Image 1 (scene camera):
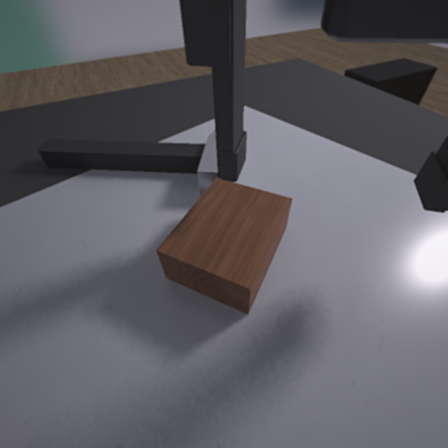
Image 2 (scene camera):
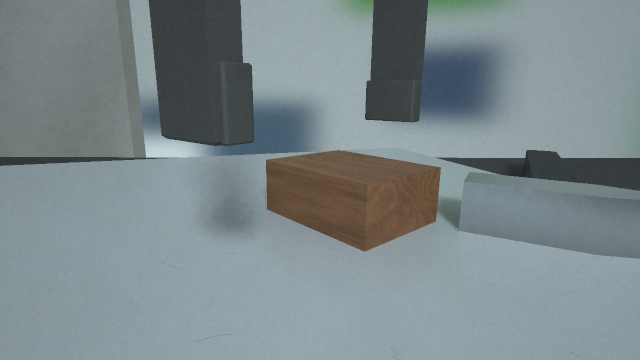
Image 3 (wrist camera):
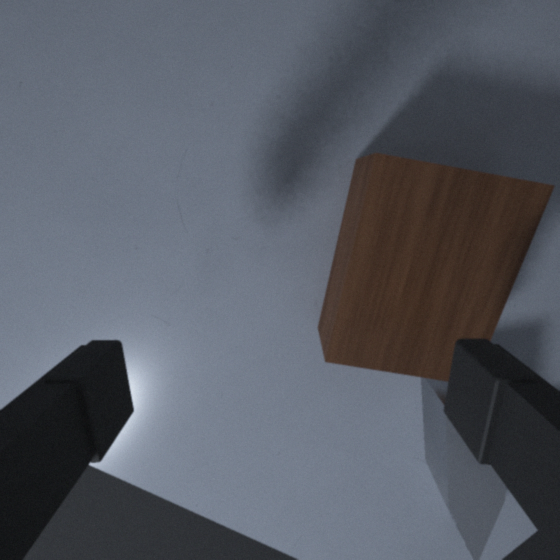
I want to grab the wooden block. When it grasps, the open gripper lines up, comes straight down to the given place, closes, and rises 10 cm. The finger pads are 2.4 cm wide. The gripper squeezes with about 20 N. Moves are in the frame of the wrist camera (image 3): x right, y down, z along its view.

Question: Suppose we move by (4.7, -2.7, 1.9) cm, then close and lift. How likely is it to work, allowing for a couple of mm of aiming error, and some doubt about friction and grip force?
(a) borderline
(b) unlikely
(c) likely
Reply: a
